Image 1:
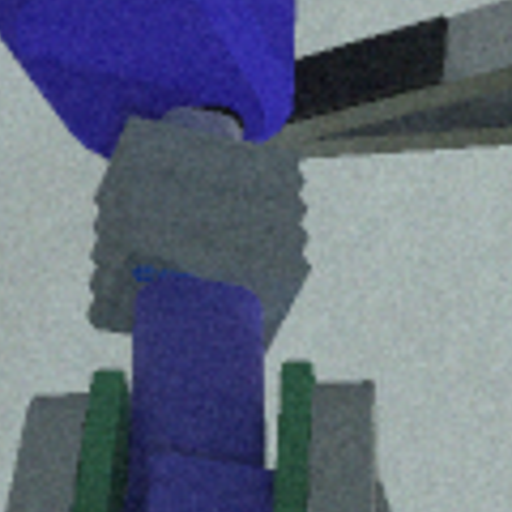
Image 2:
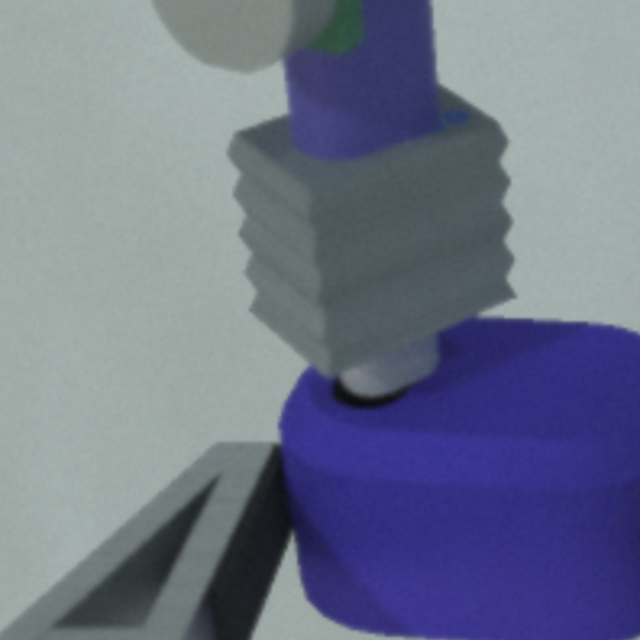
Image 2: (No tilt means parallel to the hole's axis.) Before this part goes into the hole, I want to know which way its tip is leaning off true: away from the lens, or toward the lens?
Away from the lens
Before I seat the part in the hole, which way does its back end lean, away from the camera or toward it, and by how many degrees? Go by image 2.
Toward the camera, by 5 degrees.
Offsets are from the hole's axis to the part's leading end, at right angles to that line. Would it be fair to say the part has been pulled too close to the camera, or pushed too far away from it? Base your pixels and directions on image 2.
pulled
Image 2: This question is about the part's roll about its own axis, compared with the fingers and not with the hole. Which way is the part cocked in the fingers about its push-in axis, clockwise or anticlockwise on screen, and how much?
clockwise, 24°
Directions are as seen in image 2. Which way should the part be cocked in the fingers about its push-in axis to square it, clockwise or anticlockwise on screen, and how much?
anticlockwise, 24°
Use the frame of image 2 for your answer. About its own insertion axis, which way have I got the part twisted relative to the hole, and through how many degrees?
Clockwise, through 43 degrees.
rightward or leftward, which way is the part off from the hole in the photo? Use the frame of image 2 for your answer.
rightward
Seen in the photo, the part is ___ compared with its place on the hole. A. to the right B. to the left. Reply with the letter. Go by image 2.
A
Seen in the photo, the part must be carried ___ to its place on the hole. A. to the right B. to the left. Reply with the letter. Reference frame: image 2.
B
